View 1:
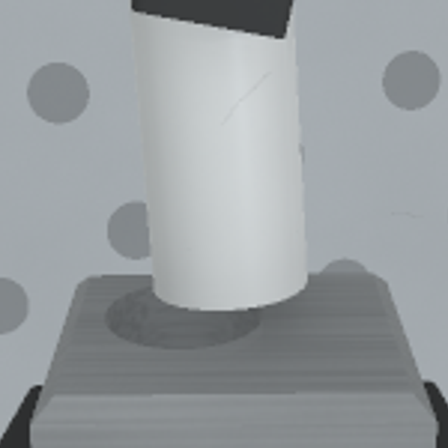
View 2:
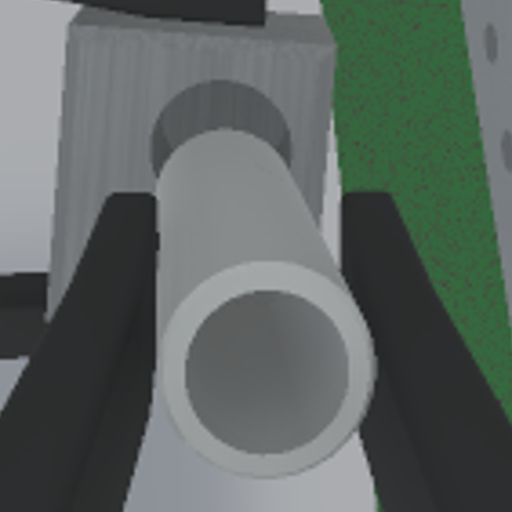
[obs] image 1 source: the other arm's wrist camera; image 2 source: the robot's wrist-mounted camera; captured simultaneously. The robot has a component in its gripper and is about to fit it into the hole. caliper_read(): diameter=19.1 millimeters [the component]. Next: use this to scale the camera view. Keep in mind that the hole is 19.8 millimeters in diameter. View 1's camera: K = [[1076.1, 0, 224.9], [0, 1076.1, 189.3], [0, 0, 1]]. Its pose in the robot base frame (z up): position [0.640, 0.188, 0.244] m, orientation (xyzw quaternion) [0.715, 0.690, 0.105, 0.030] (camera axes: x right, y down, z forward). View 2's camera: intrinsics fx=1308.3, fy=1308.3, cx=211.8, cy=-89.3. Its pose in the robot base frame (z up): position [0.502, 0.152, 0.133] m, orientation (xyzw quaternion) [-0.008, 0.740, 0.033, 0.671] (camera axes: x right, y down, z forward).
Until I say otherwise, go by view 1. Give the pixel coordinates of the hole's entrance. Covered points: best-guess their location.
(184, 313)
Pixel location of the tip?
(230, 282)
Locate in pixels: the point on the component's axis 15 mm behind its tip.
(222, 165)
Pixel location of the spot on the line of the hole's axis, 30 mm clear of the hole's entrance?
(177, 77)
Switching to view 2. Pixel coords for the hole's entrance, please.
(220, 150)
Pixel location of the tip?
(225, 199)
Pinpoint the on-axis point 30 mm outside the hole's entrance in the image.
(216, 212)
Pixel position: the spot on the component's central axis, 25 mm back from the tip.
(237, 248)
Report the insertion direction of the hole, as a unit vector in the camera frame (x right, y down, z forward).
[0.02, -0.06, 1.00]
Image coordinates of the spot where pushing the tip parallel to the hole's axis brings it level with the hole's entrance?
(225, 192)
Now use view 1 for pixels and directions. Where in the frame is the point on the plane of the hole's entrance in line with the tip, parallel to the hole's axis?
(230, 309)
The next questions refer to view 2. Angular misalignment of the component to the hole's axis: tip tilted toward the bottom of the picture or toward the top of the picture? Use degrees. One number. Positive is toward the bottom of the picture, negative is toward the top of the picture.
3
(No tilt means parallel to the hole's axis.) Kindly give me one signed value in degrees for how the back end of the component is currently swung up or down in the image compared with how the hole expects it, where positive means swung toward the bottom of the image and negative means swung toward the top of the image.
-3°
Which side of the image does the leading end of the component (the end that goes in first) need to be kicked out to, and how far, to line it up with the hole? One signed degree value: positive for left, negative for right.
-4°
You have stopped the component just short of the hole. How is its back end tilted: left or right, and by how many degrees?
Right, 4°
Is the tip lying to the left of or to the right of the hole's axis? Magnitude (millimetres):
1 mm right
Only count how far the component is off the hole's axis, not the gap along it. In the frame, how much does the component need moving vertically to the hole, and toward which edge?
6 mm, toward the top edge
